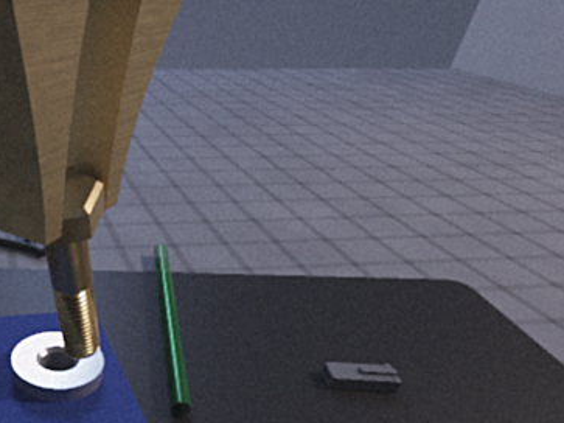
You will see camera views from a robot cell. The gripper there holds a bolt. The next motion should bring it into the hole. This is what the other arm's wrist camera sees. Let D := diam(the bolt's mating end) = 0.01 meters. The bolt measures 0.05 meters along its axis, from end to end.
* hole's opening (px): (57, 358)
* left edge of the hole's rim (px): (40, 357)
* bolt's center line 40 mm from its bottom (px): (64, 229)
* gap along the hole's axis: 7.5 mm
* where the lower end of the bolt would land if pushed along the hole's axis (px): (80, 367)

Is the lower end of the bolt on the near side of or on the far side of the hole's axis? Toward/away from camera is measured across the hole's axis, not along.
near side

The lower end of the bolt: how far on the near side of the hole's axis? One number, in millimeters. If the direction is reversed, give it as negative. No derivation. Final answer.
3.7

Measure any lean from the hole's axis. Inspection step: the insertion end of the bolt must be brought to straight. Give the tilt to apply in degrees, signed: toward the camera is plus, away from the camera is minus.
17°

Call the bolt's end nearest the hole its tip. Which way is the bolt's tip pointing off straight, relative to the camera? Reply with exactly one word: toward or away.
away

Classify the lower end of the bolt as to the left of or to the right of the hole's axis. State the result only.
right

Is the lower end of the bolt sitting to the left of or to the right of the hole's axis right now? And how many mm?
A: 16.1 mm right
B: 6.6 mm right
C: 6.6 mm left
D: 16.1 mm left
B

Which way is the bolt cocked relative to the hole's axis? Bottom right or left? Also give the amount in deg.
right, 9 degrees
